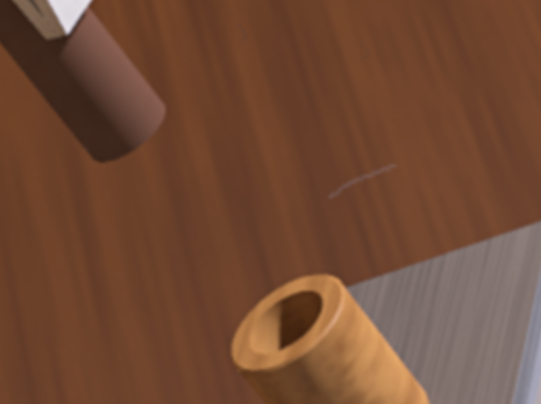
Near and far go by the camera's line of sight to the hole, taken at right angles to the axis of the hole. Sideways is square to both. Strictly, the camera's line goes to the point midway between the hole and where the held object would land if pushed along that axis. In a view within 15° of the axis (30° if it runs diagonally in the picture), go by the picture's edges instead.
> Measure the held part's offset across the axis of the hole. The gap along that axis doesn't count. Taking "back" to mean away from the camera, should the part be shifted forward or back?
forward

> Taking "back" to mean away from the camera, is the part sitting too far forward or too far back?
too far back

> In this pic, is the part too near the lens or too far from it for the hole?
Too far

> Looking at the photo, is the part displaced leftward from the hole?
Yes

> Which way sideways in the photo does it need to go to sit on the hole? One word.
right
